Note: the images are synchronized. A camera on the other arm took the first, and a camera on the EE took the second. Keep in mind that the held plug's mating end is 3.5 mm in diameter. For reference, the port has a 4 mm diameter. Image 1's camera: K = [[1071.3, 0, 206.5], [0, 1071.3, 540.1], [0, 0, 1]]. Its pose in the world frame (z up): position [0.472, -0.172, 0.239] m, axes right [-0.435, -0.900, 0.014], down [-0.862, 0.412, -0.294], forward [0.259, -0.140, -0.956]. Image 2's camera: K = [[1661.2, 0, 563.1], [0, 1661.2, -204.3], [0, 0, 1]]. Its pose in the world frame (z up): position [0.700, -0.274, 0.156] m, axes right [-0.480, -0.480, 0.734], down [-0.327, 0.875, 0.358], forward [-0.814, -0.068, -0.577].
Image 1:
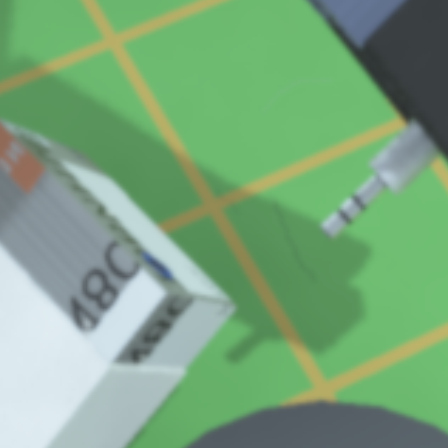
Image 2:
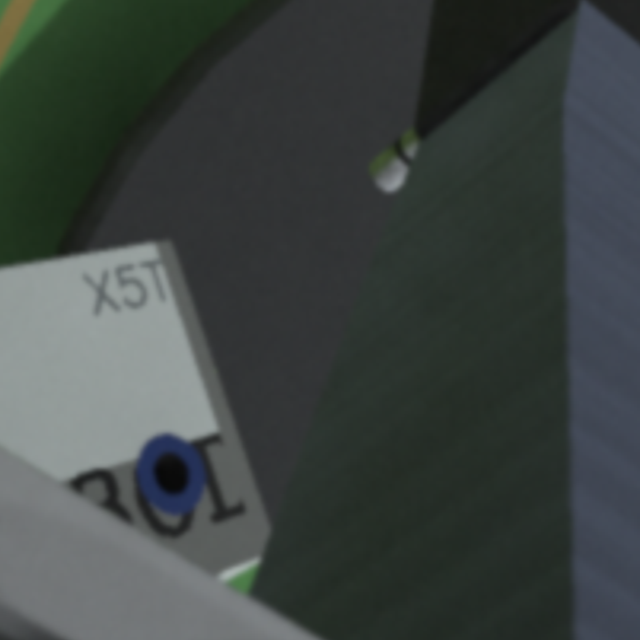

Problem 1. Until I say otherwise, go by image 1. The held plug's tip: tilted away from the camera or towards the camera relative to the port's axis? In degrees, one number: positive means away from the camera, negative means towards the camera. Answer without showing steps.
-4
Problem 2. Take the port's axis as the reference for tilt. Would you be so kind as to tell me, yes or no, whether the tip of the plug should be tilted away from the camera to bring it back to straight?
Yes
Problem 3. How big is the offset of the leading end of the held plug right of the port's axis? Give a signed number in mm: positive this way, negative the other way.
+20.5
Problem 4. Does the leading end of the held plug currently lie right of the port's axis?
Yes
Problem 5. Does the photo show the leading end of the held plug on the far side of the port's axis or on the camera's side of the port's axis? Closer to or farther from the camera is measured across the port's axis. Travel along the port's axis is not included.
Far side
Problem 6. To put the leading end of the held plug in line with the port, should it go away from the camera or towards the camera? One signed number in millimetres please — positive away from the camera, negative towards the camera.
-9.5
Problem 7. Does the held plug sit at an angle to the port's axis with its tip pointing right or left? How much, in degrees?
7 degrees left
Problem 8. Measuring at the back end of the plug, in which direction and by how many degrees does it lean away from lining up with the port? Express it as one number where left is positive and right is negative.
-7°
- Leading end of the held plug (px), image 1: (325, 234)
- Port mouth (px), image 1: (158, 265)
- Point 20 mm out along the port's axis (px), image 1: (226, 178)
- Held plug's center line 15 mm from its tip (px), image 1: (386, 175)
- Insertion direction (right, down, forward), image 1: [-0.62, 0.68, 0.38]
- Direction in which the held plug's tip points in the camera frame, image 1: [-0.72, 0.63, 0.30]
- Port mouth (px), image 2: (171, 473)
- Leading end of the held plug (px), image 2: (379, 178)
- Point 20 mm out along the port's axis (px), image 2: (306, 387)
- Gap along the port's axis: 23.1 mm
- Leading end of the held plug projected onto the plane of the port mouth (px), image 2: (236, 280)
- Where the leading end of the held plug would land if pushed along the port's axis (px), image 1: (247, 327)
